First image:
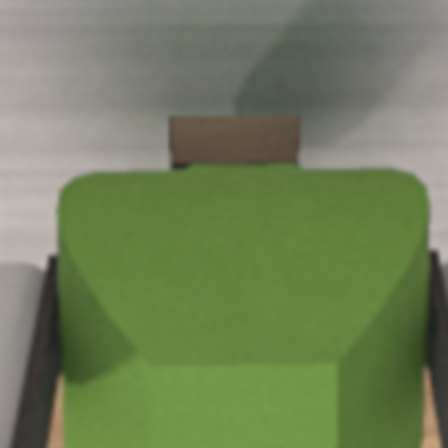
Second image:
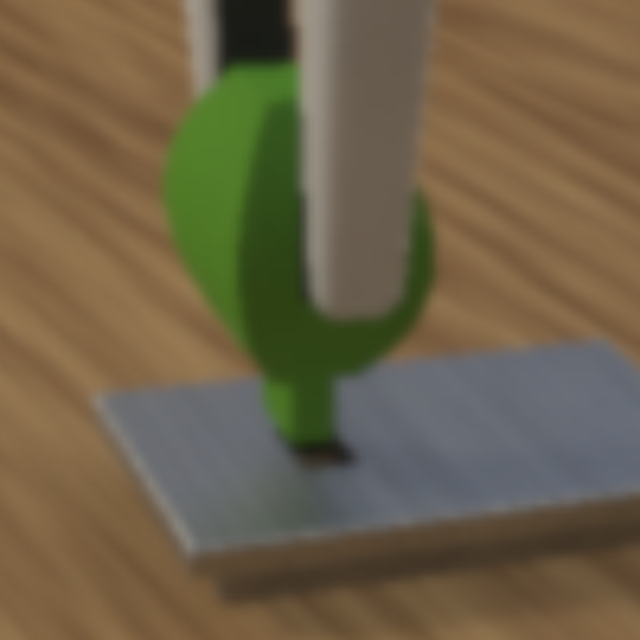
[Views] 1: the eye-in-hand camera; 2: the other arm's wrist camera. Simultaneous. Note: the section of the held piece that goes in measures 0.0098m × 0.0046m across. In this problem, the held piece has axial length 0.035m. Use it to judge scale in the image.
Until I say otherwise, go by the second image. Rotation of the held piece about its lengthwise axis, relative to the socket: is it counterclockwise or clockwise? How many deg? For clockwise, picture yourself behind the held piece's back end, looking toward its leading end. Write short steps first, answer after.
Across its leading end, its midline runs from [279, 429] to [317, 424]
Matched to the socket, that would run from [279, 429] to [317, 424]
So it's rolled about 0°
Final answer: 0°

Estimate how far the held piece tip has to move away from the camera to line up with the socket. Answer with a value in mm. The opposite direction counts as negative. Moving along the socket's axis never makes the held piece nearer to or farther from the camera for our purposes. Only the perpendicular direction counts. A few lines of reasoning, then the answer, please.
The second image: leading end at [298, 427], socket at [317, 446]
The first image: leading end at [244, 185], socket at [234, 147]
Let g be the gap along the axis, d the offset away from the second image's camera, and s the offset to the right in the second image
s ≈ -1.9 mm
In the second image it looks 2.0 mm out along the axis: 0.92 g + 0.39 d = 2.0
In the first image it looks 0.8 mm across the axis (right is positive): -0.96 d + 0.28 s = 0.8
Solving: g = 2.8 mm, d = -1.4 mm
Final answer: +1.4

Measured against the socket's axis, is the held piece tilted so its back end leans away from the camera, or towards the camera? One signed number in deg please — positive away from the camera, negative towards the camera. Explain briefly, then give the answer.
If it were straight, the held piece would be seen about 68° from end-on
It's seen about 68° from end-on
Its back end leans 68 - 68 = 0°
Final answer: 0

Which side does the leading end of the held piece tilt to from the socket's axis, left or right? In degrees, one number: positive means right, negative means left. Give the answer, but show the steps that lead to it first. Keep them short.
Leading end at [298, 427]
30 mm back along its center line: [295, 138]
If it were straight, that would be at [295, 138]
The difference has a component of 0.0 px right
At about 10.51 px/mm, that's 0.0 / 10.51 = 0.0 mm
Its back end leans asin(0.0 / 30) = 0° that way
Final answer: 0
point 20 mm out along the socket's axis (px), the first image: [233, 261]
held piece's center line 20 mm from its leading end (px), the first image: [244, 306]
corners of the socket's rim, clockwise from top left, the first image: [168, 116], [300, 114], [299, 178], [169, 180]
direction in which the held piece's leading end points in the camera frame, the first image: [-0.05, -0.28, 0.96]
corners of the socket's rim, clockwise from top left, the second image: [273, 429], [329, 423], [362, 463], [305, 470]
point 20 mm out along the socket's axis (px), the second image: [316, 260]
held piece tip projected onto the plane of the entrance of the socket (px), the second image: [298, 452]
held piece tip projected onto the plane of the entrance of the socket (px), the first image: [244, 171]

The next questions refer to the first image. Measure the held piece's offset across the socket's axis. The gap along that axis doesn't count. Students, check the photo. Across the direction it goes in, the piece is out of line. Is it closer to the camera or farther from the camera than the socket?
Farther
